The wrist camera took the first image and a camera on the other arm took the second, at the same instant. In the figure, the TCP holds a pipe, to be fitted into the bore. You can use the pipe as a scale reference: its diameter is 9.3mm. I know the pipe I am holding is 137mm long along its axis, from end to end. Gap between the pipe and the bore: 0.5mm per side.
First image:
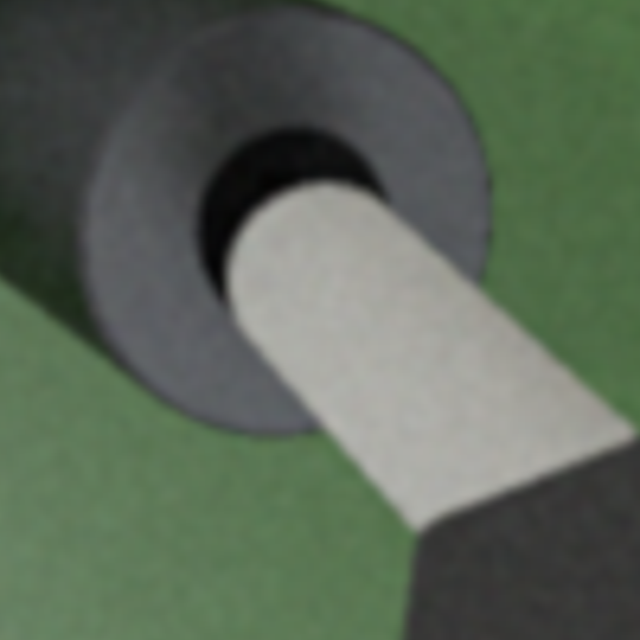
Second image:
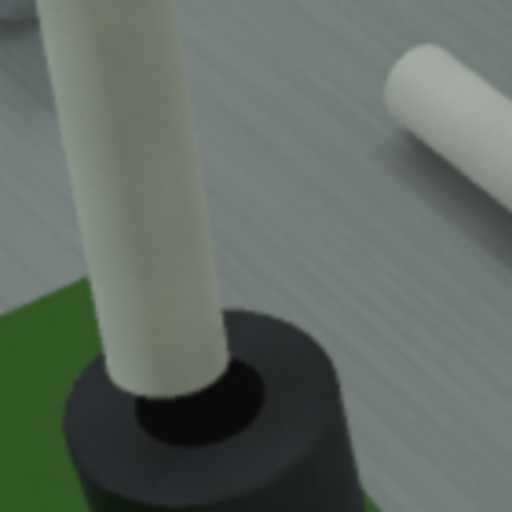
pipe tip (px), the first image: (323, 279)
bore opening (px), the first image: (292, 227)
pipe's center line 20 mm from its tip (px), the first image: (415, 372)
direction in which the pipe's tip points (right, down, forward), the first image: [-0.34, -0.31, 0.89]
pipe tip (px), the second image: (168, 361)
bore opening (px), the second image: (200, 400)
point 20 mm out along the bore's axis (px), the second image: (143, 200)
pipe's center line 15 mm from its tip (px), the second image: (138, 191)
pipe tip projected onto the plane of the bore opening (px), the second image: (178, 398)
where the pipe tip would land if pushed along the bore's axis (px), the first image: (295, 261)

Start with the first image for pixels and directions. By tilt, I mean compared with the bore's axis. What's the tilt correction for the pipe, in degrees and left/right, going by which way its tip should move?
8.5° left

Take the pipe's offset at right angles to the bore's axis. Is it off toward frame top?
No

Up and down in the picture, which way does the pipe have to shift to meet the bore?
Up

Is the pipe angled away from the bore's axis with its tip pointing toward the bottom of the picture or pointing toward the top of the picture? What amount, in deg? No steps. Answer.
1.5° down

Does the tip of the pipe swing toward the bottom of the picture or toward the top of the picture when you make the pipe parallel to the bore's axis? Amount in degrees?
1.5° up

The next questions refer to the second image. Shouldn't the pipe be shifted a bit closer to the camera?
Yes

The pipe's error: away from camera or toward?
Away from the camera.
